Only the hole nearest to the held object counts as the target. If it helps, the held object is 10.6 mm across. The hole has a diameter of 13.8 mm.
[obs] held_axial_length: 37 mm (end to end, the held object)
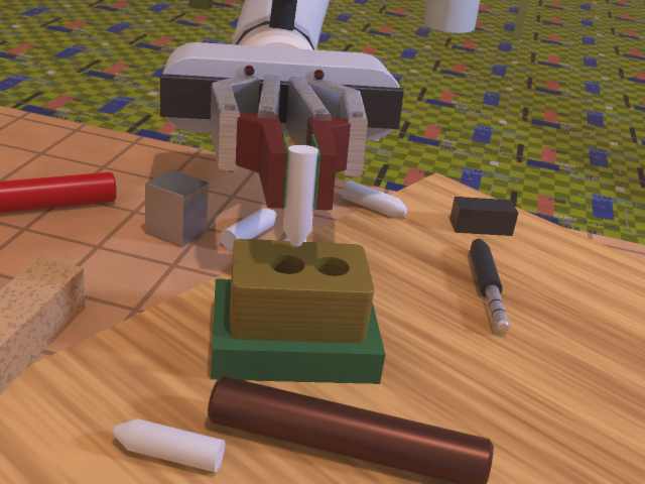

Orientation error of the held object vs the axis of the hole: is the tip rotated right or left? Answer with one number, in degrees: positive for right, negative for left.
2
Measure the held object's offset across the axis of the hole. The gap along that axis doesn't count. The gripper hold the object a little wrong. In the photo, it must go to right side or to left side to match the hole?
Left side
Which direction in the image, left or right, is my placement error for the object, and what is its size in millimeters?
Right, 3 mm
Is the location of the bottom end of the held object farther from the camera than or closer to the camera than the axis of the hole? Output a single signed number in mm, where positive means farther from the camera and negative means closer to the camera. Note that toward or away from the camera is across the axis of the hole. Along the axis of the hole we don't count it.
-5
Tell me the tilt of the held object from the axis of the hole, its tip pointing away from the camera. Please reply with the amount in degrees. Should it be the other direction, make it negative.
-7
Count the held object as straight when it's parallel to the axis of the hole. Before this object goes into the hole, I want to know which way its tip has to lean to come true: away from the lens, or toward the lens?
Away from the lens
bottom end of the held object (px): [296, 244]
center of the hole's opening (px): [287, 264]
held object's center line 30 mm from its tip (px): [302, 168]
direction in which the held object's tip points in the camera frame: [-0.08, 0.92, 0.39]
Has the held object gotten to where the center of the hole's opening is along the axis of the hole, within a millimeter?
no
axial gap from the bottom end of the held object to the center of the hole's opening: 12 mm
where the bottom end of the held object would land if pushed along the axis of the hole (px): [293, 271]
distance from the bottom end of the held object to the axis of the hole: 5 mm
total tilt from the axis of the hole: 7 deg
